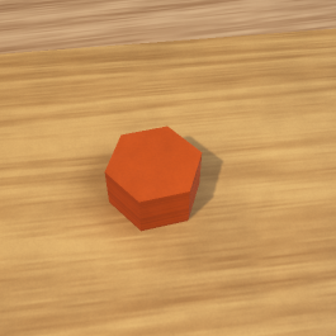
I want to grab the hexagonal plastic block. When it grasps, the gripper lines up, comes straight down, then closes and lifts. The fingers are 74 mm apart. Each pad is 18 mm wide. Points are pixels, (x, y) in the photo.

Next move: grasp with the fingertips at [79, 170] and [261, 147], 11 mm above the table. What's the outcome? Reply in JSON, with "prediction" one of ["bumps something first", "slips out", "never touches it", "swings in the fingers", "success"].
{"prediction": "success"}
